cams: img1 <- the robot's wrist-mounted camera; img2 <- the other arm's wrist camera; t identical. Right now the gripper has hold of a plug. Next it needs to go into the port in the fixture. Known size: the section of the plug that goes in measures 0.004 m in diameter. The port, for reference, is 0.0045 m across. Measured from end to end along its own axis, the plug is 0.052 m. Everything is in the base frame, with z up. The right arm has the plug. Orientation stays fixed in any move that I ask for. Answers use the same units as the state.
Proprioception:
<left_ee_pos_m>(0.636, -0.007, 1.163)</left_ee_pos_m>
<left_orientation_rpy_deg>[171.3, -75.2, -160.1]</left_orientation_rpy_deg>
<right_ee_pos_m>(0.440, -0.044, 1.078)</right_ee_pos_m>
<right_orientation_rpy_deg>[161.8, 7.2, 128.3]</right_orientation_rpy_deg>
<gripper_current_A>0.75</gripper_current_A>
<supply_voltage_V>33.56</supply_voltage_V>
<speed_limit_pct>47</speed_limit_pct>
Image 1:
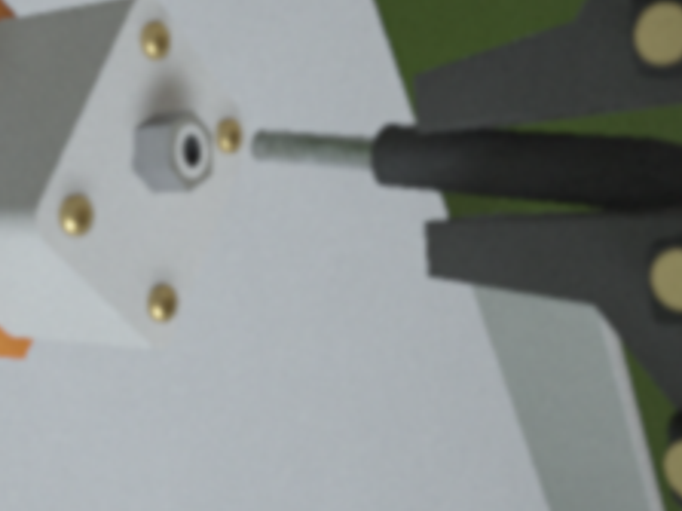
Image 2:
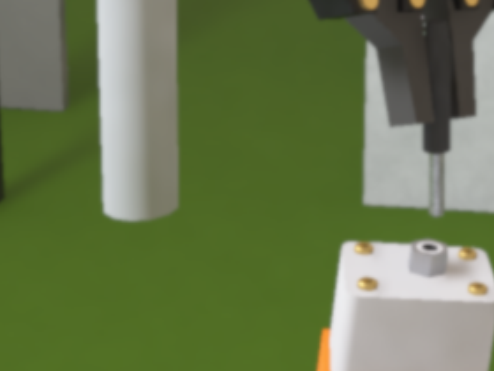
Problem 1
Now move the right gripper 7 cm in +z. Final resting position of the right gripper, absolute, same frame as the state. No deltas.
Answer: (0.440, -0.044, 1.148)
